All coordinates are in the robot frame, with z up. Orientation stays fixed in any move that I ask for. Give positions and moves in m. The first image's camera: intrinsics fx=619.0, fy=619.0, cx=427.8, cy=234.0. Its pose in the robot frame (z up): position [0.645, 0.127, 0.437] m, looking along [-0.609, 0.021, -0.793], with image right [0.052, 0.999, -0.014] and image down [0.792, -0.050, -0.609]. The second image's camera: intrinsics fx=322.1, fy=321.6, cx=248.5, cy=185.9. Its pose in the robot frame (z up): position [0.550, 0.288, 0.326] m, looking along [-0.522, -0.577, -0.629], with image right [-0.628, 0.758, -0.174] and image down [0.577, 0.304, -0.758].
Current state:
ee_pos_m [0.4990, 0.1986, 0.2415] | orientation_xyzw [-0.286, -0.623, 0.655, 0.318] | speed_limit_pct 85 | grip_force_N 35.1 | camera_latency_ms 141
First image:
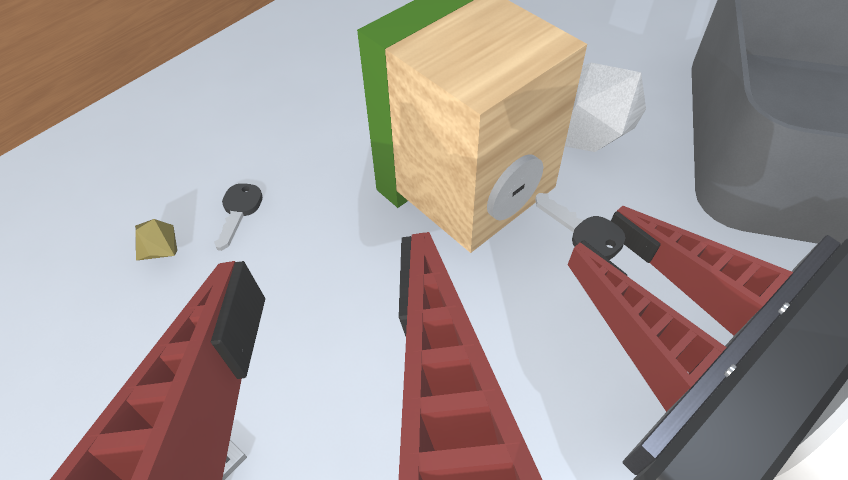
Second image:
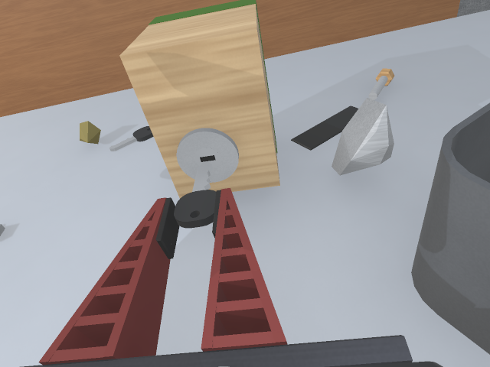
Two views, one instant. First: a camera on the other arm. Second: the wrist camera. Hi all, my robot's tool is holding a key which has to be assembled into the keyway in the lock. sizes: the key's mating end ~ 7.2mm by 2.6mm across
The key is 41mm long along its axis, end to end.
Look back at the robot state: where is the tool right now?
[0.4990, 0.1986, 0.2415]
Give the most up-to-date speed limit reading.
85%
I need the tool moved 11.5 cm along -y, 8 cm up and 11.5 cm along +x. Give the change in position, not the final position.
[0.1150, -0.1150, 0.0800]
